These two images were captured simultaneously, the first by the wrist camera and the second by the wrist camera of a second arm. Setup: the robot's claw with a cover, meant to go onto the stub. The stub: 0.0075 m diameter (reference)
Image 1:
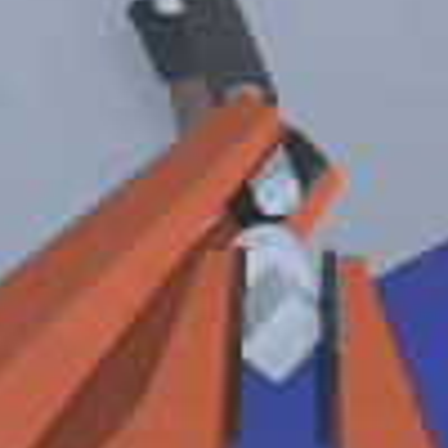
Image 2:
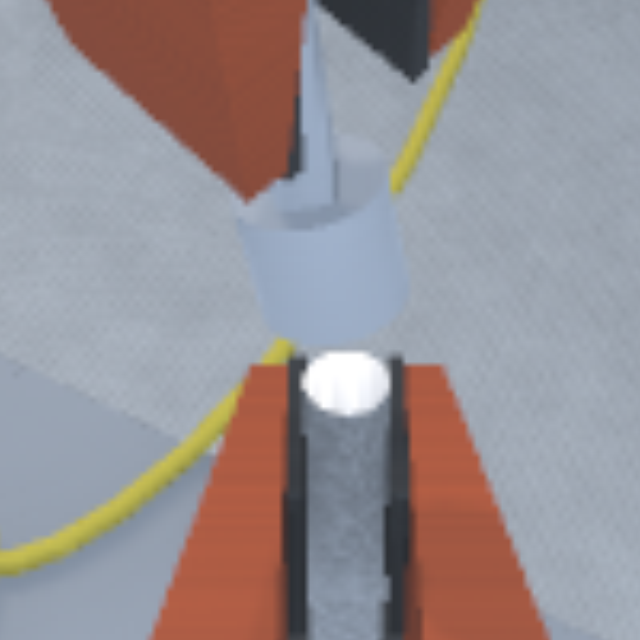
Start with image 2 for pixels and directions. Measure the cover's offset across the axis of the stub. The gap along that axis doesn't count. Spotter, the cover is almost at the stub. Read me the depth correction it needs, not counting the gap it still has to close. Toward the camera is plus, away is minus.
-5.3 mm
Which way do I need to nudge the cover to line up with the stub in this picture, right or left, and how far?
Right, 1.0 mm
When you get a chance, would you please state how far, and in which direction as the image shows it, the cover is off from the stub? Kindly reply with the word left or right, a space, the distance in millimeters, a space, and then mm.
left 1.0 mm
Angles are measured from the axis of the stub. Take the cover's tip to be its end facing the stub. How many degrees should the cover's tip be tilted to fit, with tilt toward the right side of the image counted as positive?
-10.8°
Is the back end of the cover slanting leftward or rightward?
It slants leftward.
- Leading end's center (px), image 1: (265, 260)
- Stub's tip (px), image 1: (278, 195)
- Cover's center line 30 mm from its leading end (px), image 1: (283, 333)
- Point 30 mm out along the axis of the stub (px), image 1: (311, 288)
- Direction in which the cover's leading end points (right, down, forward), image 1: [-0.09, -0.38, 0.92]
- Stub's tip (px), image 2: (347, 382)
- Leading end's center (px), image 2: (335, 297)
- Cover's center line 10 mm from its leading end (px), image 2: (310, 194)
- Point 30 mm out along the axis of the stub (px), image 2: (350, 104)
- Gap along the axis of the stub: 15.6 mm
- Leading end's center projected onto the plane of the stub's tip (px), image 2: (335, 429)
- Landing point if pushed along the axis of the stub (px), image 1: (251, 214)
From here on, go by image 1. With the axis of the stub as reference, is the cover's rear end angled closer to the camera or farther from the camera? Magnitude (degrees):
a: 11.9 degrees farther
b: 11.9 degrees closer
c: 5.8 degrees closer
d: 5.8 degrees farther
b
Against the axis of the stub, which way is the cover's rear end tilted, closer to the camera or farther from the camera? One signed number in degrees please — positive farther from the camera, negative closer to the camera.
-11.9
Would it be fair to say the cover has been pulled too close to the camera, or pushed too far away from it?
pushed
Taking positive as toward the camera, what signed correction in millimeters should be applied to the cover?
+1.7 mm
